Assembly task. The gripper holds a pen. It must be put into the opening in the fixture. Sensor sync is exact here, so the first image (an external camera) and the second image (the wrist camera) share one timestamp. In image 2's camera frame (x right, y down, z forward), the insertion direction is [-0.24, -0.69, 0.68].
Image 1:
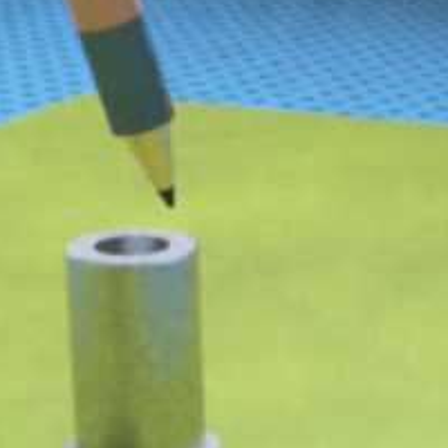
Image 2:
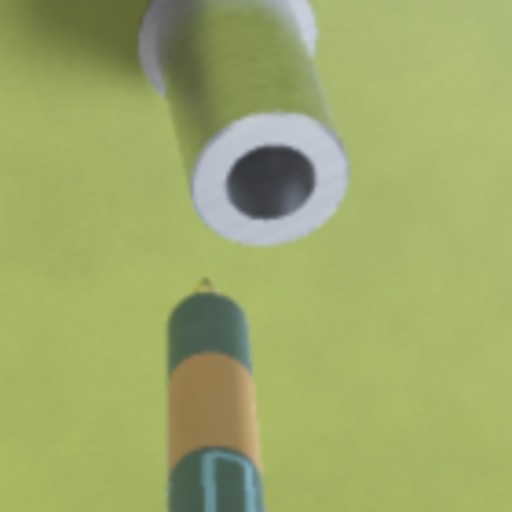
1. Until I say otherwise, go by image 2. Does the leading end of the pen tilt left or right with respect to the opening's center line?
Right
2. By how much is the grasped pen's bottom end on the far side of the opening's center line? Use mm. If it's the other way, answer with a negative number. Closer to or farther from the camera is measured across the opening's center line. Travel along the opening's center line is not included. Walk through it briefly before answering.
Image 2: leading end at (205, 282), opening at (270, 182)
Image 1: leading end at (171, 207), opening at (131, 245)
Let g be the gap along the axis, d the offset away from image 2's camera, and s the offset to the right in image 2
s ≈ -10.4 mm
In image 2 it looks 8.7 mm out along the axis: 0.6 g + 0.8 d + 0.03 s = 8.7
In image 1 it looks 5.0 mm out along the axis: 0.96 g + 0.01 d + 0.27 s = 5.0
Solving: g = 8.1 mm, d = 5.2 mm
Final answer: 5.2
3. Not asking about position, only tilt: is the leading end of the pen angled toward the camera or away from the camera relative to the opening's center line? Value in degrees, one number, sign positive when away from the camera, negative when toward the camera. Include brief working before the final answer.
Leading end at (205, 282)
30 mm back along its center line: (211, 404)
If it were straight, that would be at (249, 460)
The difference has a component of 55.8 px toward the camera
At about 6.96 px/mm, that's 55.8 / 6.96 = 8.0 mm
Its tail end leans asin(8.0 / 30) = 15° that way, so its leading end points away from the camera
Final answer: 15
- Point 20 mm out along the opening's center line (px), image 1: (125, 105)
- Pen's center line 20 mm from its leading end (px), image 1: (125, 69)
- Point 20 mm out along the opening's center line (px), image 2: (303, 289)
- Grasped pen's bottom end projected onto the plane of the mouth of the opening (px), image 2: (194, 239)
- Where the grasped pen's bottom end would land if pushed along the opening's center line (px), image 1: (173, 264)
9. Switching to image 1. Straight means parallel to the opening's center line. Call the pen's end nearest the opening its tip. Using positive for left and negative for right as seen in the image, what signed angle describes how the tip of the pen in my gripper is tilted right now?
-15°
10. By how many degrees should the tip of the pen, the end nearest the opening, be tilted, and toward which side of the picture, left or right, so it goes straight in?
15° to the left
